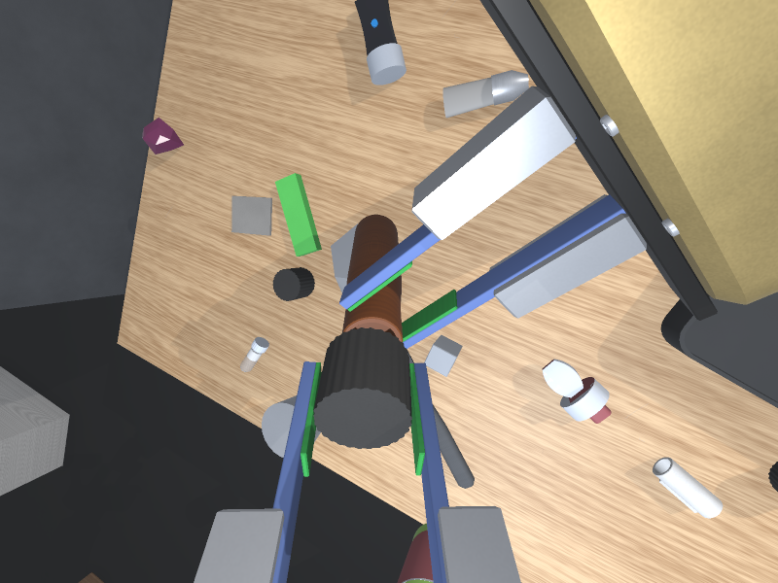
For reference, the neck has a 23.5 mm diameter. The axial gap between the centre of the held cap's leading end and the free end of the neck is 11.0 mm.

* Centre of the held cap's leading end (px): (367, 359)
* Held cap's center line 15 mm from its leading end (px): (364, 393)
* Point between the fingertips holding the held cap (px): (365, 373)
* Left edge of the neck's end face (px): (342, 341)
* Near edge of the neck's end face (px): (373, 318)
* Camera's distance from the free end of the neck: 14.0 cm
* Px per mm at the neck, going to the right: 2.6
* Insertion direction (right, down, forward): [-0.01, -0.52, 0.85]
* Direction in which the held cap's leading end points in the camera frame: [0.01, -0.58, 0.82]
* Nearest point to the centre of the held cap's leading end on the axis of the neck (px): (371, 362)
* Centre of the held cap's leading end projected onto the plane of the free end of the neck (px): (368, 339)
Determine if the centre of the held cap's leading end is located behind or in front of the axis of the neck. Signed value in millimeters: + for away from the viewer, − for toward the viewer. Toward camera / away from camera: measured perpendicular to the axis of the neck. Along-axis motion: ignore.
-2
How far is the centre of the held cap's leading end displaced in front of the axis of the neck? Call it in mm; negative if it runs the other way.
2
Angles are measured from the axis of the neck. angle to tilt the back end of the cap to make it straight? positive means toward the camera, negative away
+4°
